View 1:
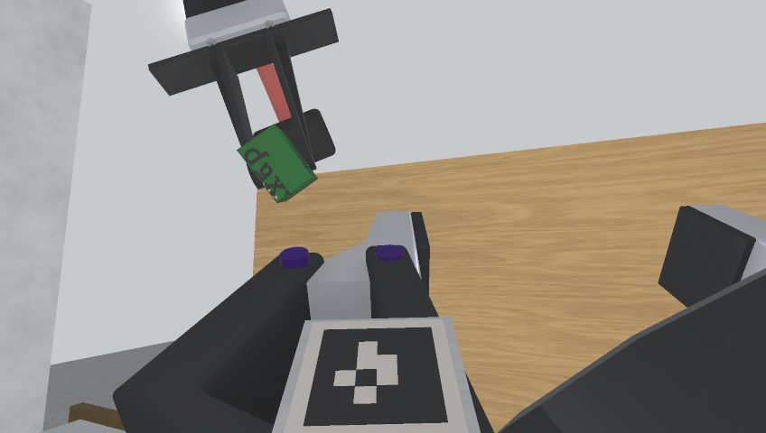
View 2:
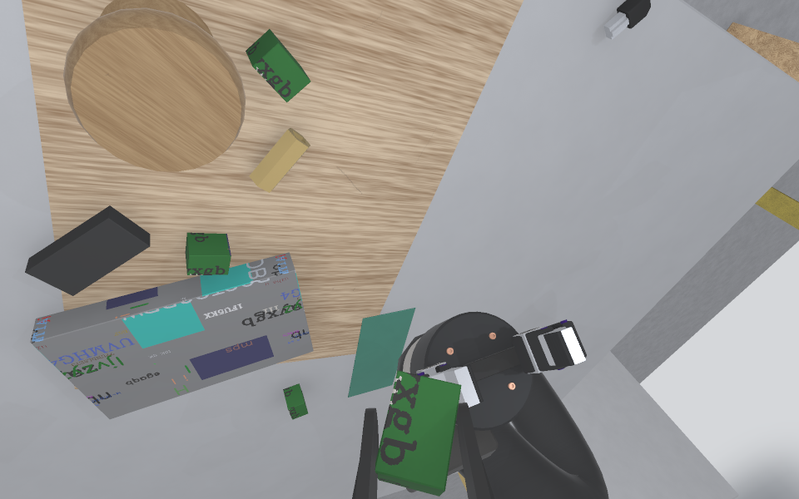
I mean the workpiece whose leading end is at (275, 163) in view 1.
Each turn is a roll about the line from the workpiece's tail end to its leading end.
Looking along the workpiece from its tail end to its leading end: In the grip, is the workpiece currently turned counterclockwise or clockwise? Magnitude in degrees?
16° clockwise
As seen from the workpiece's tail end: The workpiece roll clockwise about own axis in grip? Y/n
Yes
